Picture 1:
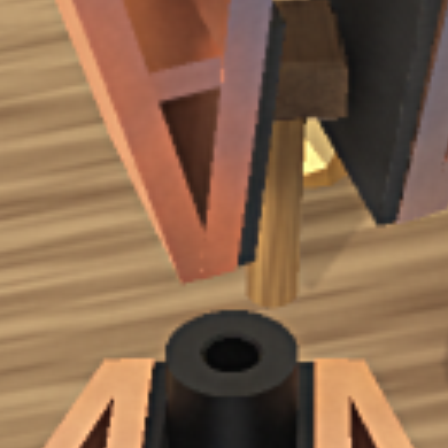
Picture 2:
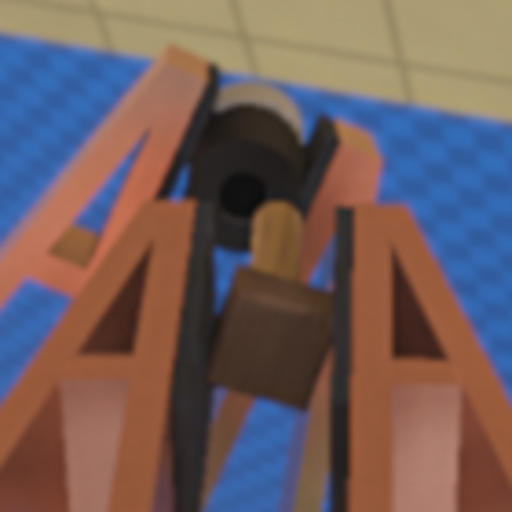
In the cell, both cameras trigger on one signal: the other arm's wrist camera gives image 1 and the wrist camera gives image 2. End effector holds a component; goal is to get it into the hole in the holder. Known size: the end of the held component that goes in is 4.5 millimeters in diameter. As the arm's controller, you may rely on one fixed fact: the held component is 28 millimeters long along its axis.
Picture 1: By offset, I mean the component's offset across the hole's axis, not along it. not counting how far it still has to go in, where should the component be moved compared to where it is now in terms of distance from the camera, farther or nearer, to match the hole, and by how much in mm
nearer, 0.9 mm
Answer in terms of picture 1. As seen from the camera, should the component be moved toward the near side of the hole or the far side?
near
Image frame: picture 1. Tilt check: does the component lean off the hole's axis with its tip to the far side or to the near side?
Far side
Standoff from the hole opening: 5.9 mm
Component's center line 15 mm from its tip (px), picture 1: [276, 158]
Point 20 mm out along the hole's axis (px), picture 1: [229, 166]
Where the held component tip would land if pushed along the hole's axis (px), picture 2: [279, 202]
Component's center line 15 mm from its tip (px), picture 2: [274, 288]
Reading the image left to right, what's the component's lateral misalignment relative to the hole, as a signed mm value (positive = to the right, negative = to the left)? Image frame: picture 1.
+3.5 mm
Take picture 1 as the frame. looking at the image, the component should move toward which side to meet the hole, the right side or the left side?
the left side
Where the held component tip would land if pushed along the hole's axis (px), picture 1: [271, 345]
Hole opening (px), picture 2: [242, 197]
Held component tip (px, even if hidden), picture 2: [278, 222]
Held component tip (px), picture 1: [271, 293]
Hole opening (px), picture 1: [231, 352]
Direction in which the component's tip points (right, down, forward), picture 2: [-0.02, -0.35, 0.94]
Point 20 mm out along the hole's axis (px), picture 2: [235, 268]
